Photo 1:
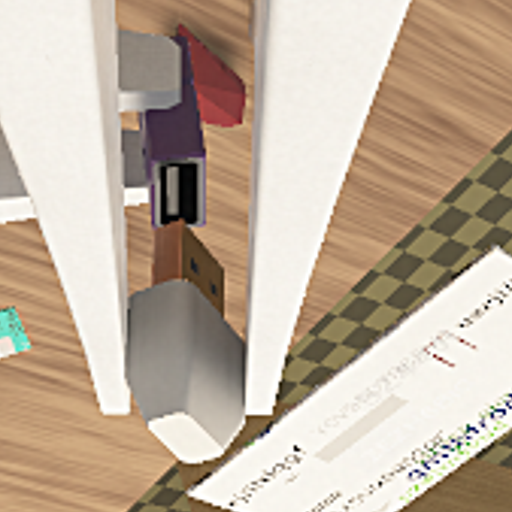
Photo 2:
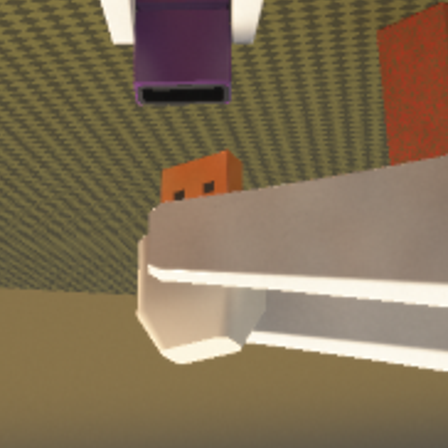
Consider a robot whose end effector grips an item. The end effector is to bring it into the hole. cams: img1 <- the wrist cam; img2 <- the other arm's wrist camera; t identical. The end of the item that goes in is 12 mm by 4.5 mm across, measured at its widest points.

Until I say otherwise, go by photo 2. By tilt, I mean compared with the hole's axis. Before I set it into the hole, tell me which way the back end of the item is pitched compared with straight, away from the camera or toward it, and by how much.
Toward the camera by 7°
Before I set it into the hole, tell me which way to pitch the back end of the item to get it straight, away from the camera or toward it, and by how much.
Away from the camera by 7°
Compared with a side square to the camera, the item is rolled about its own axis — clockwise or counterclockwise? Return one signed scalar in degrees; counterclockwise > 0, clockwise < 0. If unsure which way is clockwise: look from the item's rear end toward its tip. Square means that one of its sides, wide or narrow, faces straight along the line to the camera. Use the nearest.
31
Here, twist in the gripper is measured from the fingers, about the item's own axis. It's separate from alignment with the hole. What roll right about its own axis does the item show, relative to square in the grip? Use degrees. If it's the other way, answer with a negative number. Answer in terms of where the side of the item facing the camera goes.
-29
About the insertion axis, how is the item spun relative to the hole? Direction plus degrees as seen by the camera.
CCW 29°
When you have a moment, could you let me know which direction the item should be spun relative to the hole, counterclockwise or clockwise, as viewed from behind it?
Clockwise
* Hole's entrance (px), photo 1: [179, 194]
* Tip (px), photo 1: [189, 249]
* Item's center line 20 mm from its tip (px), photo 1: [187, 371]
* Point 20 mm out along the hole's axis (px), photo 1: [195, 309]
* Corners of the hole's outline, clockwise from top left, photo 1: [159, 164], [197, 161], [197, 223], [161, 226]
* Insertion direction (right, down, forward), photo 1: [-0.13, -0.86, 0.49]
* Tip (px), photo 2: [201, 165]
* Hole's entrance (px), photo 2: [183, 94]
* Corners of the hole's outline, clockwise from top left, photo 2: [141, 87], [223, 86], [224, 101], [144, 102]
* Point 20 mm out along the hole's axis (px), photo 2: [183, 214]
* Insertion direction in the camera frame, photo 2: [0.00, -0.91, 0.41]
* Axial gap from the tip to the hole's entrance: 12.1 mm
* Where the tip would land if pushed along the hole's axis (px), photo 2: [201, 94]
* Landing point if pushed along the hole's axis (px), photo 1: [179, 180]
